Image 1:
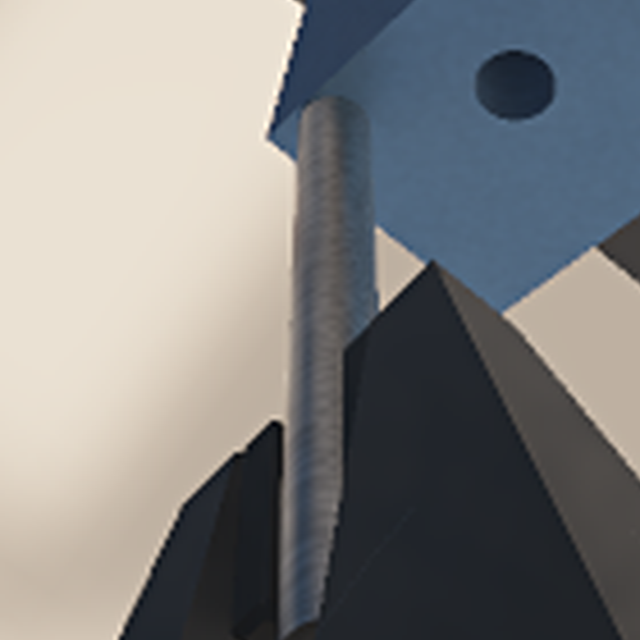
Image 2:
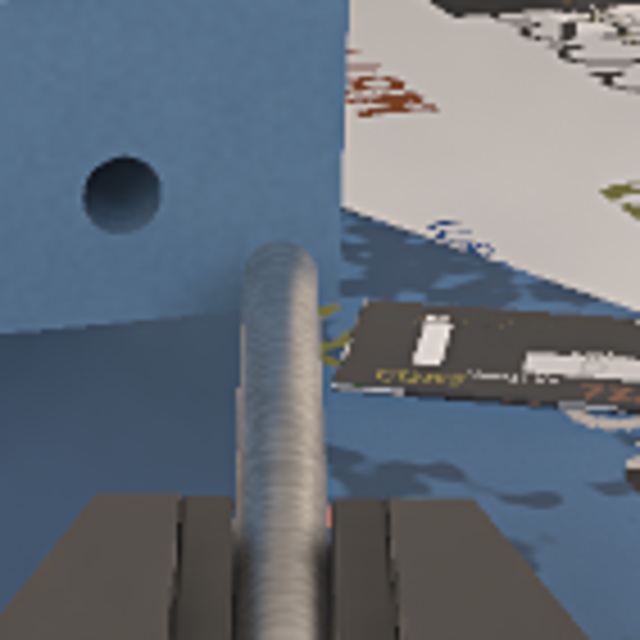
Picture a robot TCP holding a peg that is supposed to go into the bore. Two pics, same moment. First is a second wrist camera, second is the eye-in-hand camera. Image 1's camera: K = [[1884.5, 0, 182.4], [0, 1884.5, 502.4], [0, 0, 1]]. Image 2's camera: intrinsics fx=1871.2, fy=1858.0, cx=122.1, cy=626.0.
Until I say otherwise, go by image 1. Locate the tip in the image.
(334, 131)
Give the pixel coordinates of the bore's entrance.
(514, 86)
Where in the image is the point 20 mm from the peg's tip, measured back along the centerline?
(334, 292)
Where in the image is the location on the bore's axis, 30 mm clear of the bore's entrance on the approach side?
(458, 469)
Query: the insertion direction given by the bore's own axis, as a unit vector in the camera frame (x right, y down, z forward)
[0.20, -0.71, 0.67]
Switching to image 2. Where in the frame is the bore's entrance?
(122, 196)
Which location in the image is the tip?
(280, 275)
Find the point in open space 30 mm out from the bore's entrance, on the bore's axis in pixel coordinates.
(260, 414)
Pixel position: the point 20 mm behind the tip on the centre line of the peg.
(281, 435)
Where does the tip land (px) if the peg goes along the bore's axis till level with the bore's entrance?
(276, 271)
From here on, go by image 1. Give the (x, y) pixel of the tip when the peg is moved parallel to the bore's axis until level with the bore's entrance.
(336, 124)
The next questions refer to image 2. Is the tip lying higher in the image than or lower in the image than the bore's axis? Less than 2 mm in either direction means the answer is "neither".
lower
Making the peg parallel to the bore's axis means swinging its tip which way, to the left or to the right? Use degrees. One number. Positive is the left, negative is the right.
15
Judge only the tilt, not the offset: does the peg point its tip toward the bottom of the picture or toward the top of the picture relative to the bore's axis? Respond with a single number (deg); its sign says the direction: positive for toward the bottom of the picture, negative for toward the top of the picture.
-2
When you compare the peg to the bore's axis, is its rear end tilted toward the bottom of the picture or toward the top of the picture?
down
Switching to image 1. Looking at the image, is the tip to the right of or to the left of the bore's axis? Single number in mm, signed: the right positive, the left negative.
-9.4
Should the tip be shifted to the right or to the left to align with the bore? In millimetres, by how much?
right, 9.4 mm
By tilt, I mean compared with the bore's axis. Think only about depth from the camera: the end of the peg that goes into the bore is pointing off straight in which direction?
Away from the camera
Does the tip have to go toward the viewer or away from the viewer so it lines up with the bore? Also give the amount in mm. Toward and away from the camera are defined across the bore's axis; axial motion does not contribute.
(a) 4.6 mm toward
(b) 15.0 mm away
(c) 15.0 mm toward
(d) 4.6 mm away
a
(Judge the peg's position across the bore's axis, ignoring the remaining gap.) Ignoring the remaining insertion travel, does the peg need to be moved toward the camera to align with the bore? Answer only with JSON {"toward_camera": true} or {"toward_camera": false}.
{"toward_camera": true}
